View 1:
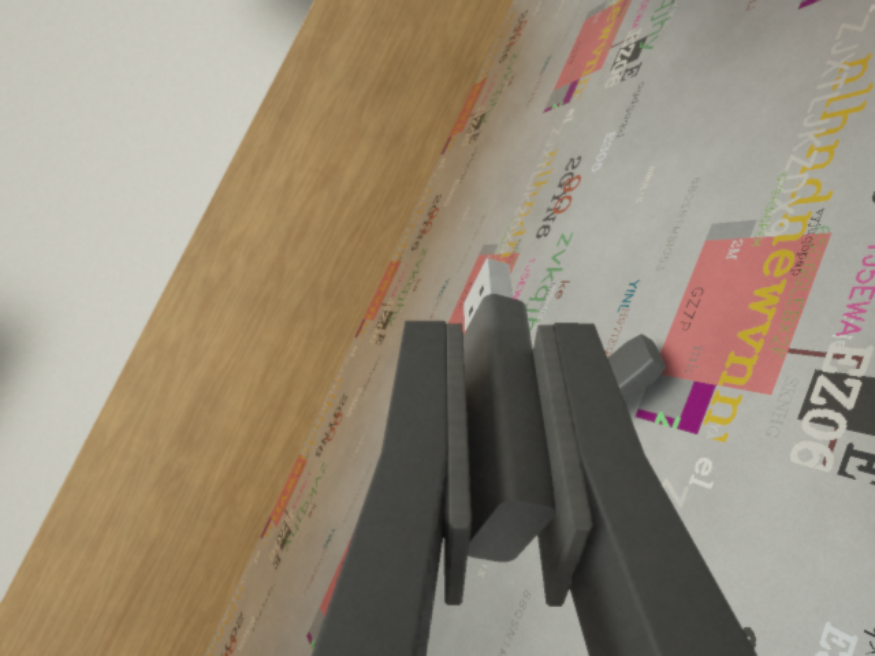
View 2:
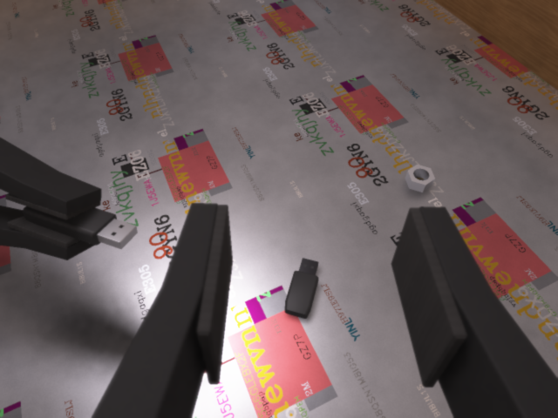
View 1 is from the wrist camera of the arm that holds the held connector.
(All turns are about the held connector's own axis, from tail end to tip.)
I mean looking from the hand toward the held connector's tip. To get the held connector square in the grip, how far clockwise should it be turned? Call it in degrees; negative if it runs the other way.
-18

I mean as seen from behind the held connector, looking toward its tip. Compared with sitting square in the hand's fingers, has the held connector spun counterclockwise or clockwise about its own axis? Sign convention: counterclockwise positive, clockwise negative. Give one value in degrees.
-18

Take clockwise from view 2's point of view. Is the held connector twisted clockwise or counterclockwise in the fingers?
counterclockwise

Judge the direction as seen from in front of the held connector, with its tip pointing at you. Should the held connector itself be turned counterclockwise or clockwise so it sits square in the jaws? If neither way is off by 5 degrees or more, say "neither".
clockwise
